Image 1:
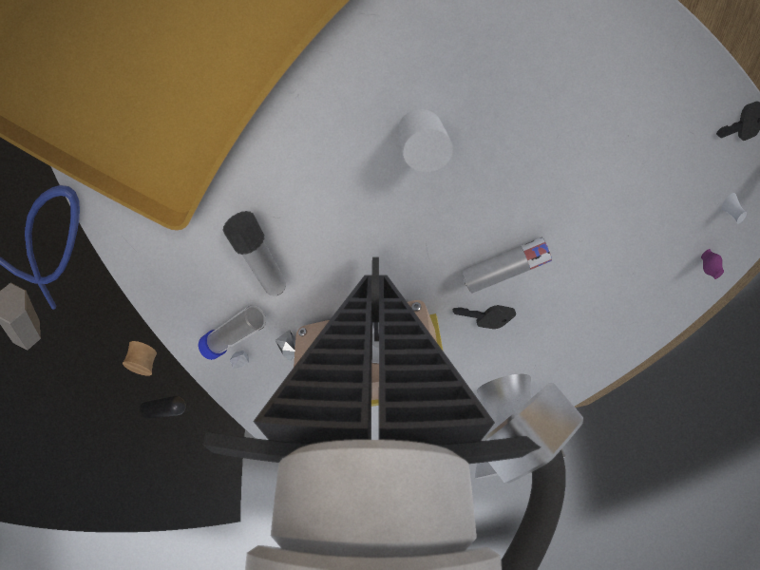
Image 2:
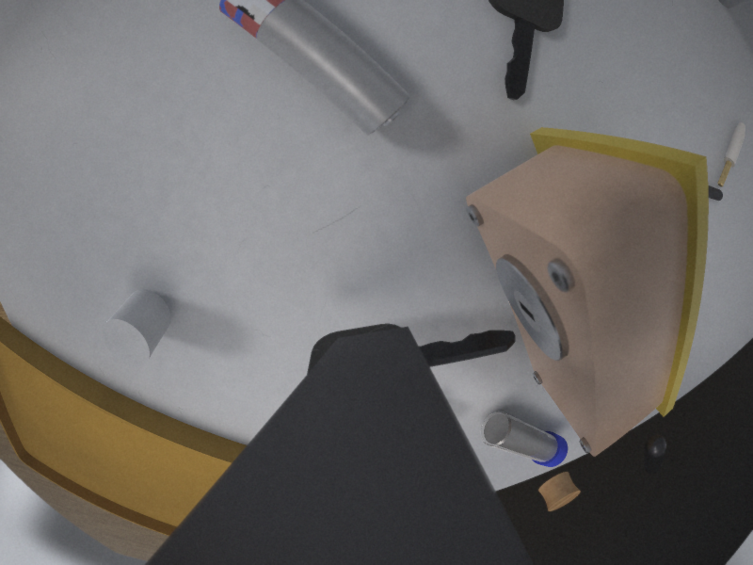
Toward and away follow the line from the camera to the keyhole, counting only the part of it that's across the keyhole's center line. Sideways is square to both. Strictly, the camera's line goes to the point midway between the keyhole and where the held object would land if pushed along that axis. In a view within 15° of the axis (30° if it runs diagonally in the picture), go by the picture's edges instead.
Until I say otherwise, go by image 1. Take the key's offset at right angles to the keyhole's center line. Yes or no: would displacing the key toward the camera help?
No

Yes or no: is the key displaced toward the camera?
Yes

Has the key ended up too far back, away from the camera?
No

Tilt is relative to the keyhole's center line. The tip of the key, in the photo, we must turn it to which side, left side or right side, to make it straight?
right

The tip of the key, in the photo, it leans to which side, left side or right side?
left

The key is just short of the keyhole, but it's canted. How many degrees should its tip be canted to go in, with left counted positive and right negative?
-21°

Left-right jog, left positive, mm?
-2.7 mm
